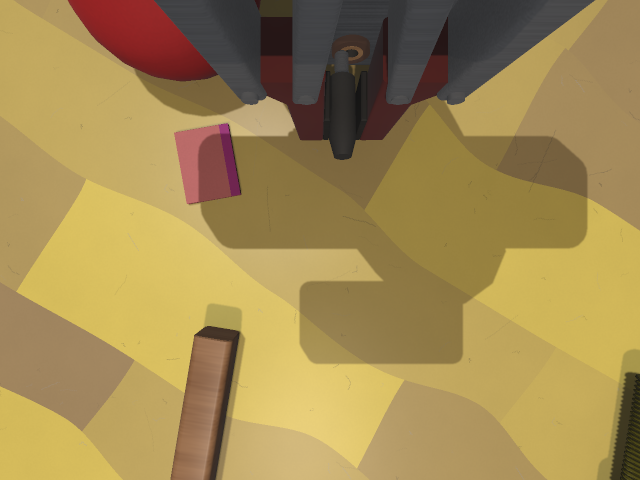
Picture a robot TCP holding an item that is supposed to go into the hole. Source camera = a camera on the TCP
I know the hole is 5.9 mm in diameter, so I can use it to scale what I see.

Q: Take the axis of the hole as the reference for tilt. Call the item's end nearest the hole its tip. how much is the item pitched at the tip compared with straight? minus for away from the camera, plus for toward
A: -5.1°

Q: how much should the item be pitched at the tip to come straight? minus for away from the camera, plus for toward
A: +5.1°

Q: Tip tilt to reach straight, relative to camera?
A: 5.1° toward the camera.

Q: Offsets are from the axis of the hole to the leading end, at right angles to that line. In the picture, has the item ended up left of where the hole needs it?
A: Yes

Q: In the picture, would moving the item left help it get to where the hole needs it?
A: No

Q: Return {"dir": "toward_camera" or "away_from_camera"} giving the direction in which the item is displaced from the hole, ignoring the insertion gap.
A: {"dir": "toward_camera"}

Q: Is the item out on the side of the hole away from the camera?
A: No
